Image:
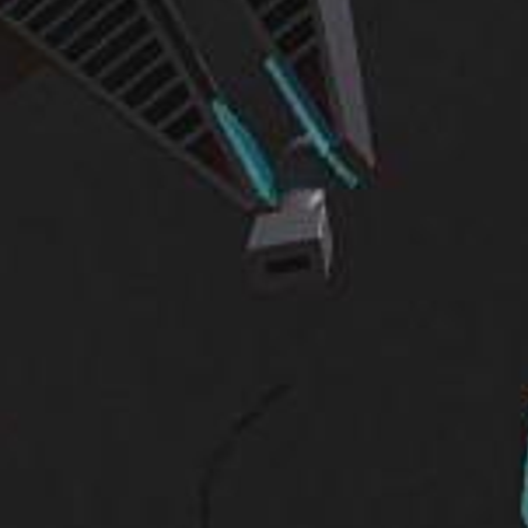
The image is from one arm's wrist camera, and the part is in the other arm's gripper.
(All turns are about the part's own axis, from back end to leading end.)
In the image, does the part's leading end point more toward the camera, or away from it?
toward

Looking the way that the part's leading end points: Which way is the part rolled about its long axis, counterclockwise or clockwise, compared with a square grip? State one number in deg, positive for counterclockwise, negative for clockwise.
26.0

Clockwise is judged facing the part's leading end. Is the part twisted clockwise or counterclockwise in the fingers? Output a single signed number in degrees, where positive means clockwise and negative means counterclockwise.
26.0

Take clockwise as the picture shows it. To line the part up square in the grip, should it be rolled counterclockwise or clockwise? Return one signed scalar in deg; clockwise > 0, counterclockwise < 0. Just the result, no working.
-26.0
